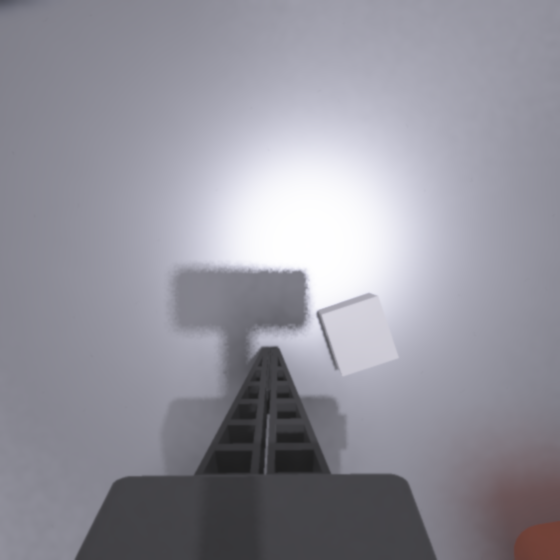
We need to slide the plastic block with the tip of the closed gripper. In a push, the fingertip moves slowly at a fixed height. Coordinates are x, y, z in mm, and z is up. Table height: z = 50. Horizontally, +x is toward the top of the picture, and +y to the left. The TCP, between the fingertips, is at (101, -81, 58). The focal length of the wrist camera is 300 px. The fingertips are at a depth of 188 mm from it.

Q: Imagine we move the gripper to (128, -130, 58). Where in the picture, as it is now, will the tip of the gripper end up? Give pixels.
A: (350, 316)

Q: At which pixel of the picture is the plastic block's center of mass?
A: (356, 332)

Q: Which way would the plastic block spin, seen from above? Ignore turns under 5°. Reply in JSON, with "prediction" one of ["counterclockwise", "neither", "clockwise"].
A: {"prediction": "clockwise"}

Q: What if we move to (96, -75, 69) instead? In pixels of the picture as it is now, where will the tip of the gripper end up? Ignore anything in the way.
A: (259, 373)

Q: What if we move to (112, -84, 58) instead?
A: (276, 342)

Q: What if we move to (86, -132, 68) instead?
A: (356, 391)
